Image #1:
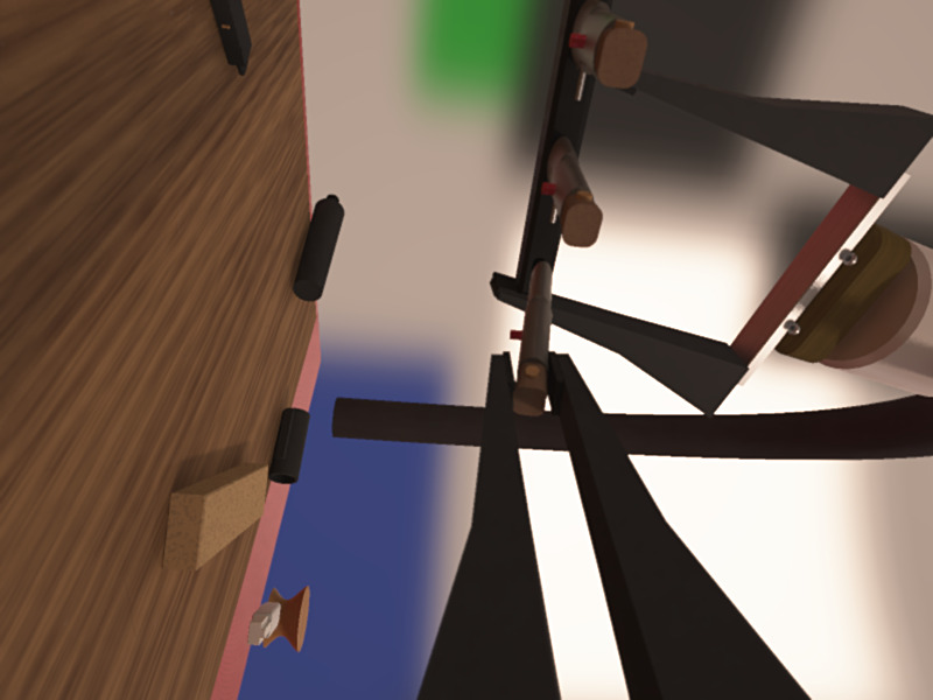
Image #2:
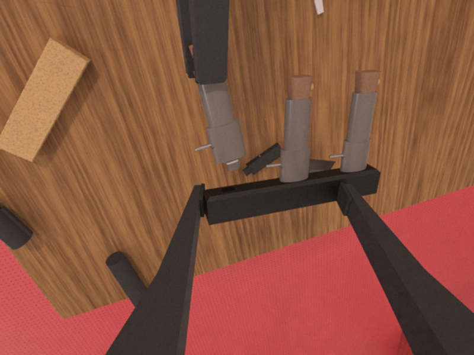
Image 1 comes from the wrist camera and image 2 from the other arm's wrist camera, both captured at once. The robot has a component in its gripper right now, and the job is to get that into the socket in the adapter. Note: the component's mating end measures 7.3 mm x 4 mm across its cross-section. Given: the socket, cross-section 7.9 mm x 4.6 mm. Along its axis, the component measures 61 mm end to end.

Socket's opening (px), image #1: [538, 267]
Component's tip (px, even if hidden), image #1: [542, 272]
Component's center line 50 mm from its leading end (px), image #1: [532, 373]
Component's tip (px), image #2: [233, 168]
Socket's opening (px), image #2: [227, 189]
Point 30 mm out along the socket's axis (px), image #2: [225, 135]
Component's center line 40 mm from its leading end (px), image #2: [214, 91]
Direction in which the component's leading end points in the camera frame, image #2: [0.23, 0.90, 0.37]
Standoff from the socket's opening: 11.4 mm
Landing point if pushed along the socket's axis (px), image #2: [234, 188]
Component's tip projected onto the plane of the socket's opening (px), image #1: [539, 258]
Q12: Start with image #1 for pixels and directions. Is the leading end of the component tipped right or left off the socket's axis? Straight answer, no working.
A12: Right
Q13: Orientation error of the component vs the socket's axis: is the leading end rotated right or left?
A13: Right
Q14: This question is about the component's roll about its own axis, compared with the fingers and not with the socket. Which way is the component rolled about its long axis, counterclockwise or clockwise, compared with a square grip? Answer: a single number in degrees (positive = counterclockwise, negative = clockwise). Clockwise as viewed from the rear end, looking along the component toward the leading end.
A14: +1.2
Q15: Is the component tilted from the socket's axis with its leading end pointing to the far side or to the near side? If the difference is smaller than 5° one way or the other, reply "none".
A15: Near side
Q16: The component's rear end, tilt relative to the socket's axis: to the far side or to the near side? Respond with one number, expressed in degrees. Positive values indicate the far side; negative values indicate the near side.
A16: +7.4
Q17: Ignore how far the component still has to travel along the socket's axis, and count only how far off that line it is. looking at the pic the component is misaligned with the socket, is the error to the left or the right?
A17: to the right
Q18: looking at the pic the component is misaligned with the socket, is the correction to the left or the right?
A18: to the left
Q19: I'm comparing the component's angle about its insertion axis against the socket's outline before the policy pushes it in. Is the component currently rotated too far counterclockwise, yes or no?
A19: Yes.
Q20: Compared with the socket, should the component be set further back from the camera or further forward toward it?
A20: Further back
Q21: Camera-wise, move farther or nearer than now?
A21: Farther
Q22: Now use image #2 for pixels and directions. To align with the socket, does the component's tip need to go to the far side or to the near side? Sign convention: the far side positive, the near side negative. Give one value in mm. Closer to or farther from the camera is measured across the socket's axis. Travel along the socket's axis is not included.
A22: -1.0
